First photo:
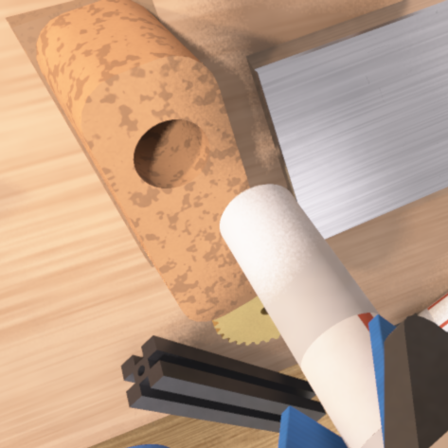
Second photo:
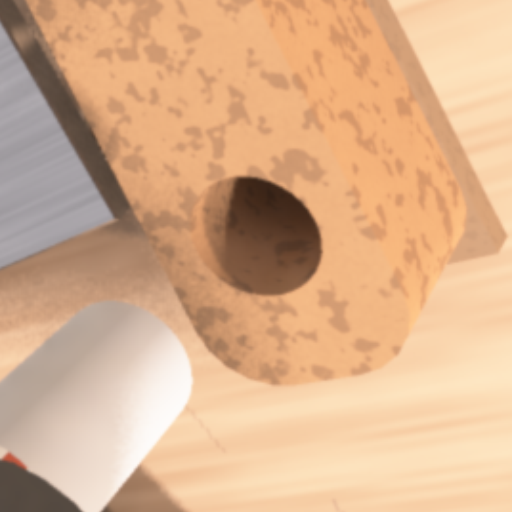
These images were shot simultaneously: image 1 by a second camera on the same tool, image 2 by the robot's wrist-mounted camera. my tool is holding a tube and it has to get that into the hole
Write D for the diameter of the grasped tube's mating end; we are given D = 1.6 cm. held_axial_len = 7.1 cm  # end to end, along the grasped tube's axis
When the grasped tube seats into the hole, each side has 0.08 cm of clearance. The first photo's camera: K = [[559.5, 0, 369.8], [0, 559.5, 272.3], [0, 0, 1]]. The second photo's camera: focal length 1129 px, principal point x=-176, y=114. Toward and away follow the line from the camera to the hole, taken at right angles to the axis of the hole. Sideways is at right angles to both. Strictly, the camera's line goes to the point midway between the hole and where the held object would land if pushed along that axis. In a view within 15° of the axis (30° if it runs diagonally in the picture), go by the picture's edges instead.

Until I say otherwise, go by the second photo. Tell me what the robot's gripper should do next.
Swing the tube's back end 6° further from the camera, pivoting on its tip. Move the tube 1.7 mm to the right and 5.5 mm nearer to the camera. Then slide it straight in.

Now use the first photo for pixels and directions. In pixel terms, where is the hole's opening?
x=173, y=155

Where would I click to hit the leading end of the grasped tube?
x=256, y=213

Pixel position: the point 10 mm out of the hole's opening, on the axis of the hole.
x=191, y=178

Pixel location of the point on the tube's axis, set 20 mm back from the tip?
x=302, y=283

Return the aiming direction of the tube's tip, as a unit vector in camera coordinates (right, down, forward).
[-0.52, -0.69, 0.50]

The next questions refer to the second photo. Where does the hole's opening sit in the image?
x=253, y=236

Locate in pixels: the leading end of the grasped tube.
x=128, y=360

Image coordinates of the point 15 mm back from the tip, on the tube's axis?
x=73, y=417

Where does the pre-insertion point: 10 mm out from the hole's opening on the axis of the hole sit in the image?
x=226, y=268

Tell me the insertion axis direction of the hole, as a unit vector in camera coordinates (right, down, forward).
[0.62, -0.33, 0.71]

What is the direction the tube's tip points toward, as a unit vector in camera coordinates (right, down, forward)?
[0.60, -0.25, 0.76]

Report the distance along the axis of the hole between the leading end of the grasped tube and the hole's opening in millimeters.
30.0 mm

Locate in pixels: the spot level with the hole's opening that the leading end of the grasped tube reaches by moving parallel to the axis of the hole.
x=221, y=254

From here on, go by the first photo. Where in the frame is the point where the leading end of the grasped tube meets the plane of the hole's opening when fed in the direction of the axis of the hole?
x=193, y=140

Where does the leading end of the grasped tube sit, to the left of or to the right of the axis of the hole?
Right

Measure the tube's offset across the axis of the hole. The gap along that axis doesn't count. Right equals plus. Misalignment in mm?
5.7 mm
